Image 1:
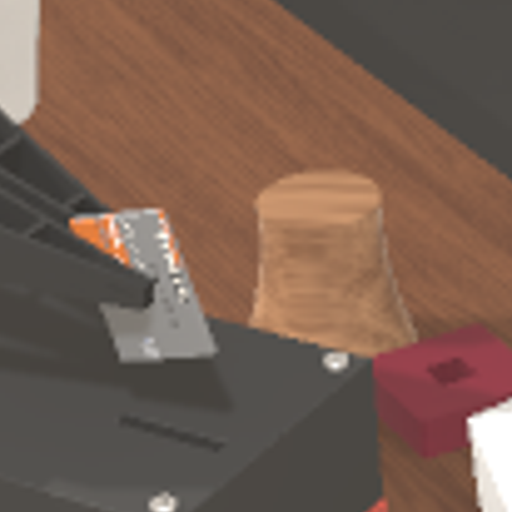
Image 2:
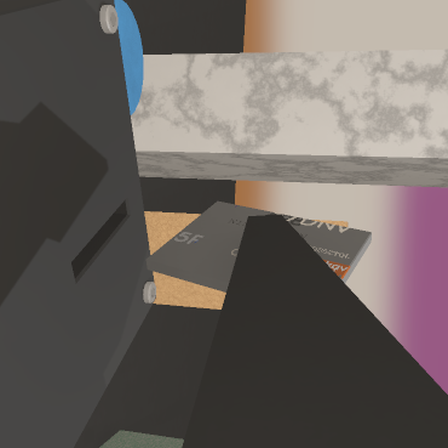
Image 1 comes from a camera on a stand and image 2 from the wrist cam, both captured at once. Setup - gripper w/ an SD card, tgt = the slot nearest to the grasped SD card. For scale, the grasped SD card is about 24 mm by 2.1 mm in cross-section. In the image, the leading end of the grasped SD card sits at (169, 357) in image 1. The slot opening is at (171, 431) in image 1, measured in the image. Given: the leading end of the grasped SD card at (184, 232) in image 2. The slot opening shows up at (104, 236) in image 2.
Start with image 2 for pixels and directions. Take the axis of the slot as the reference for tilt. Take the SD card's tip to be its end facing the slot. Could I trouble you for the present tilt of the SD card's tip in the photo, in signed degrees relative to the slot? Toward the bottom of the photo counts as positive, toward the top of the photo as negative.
-9°
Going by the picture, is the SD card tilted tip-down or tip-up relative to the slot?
tip-up
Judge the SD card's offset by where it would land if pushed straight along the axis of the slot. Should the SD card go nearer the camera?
No
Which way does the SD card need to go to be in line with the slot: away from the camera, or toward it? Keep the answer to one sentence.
It needs to go away from the camera.
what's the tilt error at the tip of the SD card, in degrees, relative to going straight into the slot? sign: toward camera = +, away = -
-15°
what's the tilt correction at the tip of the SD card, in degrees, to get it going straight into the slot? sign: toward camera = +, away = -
+15°
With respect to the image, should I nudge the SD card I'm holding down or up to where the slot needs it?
down
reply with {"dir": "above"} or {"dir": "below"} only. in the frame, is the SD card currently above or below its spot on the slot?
{"dir": "above"}
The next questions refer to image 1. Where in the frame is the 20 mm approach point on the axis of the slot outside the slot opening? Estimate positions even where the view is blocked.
(161, 347)
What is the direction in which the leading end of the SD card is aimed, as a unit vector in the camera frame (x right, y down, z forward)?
[0.33, 0.89, 0.30]
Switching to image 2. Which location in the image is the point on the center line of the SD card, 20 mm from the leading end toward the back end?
(281, 255)
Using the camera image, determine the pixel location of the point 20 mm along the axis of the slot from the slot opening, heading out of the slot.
(202, 242)
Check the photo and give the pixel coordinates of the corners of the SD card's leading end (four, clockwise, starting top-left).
(144, 259), (216, 200), (217, 210), (146, 269)
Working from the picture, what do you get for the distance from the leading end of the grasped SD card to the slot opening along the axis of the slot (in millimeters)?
16.7
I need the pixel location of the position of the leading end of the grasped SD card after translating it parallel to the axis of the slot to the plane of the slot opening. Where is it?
(102, 227)
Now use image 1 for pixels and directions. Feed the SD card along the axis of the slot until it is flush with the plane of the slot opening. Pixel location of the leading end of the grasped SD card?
(176, 427)
